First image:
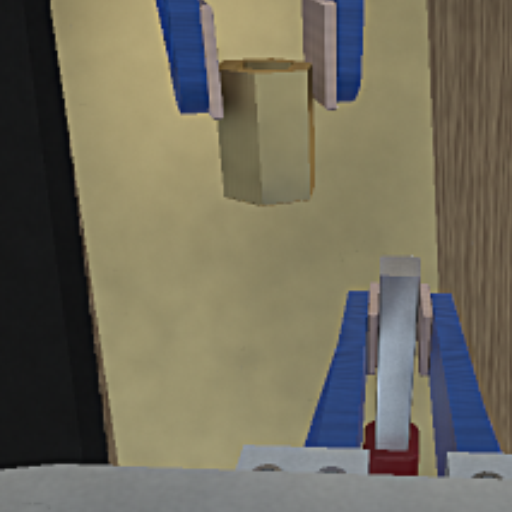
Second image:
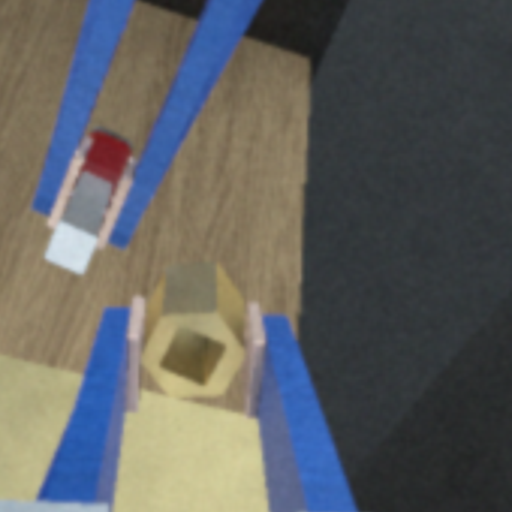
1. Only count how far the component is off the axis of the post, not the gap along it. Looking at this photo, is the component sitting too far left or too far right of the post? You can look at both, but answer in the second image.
It's sitting too far right.
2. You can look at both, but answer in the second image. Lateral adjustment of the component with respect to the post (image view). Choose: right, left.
Left
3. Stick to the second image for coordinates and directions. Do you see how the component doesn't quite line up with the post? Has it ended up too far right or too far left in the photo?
It's ended up too far right.
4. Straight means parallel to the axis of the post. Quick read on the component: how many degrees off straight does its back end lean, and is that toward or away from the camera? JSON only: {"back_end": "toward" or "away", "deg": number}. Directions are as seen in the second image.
{"back_end": "away", "deg": 5}
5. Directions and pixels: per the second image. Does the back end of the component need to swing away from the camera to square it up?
No
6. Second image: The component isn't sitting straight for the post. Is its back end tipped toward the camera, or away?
Away
